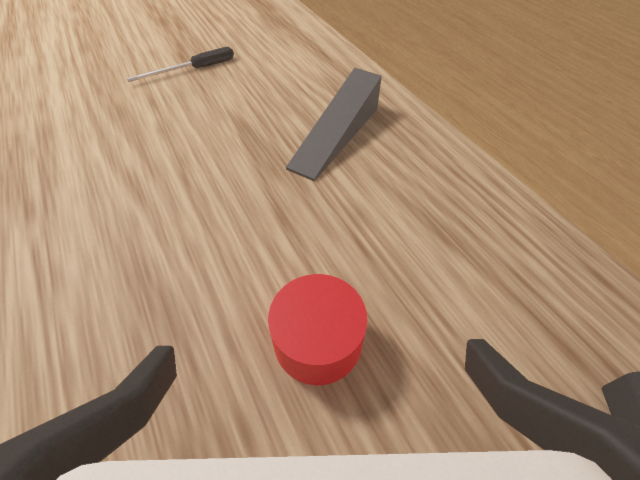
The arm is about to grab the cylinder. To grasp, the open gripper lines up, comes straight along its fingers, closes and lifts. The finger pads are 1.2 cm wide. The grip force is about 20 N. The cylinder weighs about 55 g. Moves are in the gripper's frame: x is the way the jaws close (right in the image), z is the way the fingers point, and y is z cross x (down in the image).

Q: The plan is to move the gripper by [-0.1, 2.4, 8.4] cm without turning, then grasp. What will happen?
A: It's held firmly, and lifts cleanly.
